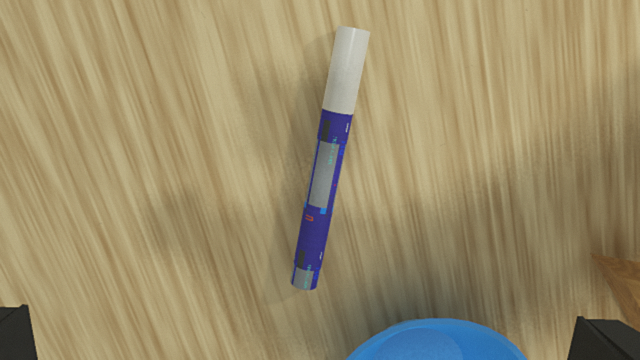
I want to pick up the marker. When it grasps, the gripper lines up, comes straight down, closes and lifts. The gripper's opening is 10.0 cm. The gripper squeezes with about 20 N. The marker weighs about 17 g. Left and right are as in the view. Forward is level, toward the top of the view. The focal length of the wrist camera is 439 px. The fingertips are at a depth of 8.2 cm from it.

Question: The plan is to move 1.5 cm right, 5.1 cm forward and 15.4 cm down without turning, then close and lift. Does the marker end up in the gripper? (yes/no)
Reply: yes

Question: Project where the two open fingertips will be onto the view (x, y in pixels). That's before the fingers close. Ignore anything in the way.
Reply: (238, 46) and (442, 53)

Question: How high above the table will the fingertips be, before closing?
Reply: 0.8 cm
